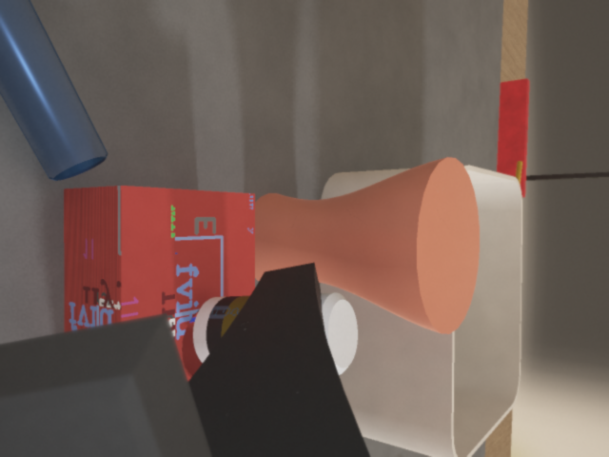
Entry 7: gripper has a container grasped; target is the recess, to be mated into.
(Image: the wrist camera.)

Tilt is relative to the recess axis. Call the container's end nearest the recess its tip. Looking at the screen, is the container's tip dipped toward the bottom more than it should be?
Yes
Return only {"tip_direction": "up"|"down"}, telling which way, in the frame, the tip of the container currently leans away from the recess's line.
{"tip_direction": "down"}
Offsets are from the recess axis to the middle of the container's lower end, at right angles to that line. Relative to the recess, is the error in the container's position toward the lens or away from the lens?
Toward the lens
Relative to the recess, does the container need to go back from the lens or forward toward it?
Back from the lens, 4.8 mm.
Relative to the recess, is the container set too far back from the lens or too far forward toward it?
Too far forward toward the lens, 4.8 mm.
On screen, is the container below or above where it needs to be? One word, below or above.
above
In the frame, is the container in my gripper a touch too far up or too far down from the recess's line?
up
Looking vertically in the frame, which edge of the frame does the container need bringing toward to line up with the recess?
The bottom edge
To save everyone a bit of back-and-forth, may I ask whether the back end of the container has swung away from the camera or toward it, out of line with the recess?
Away
